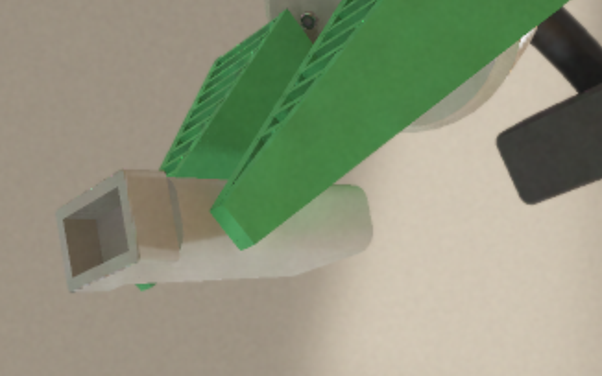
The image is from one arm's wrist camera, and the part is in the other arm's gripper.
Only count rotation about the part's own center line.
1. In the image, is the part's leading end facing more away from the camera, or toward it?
Toward
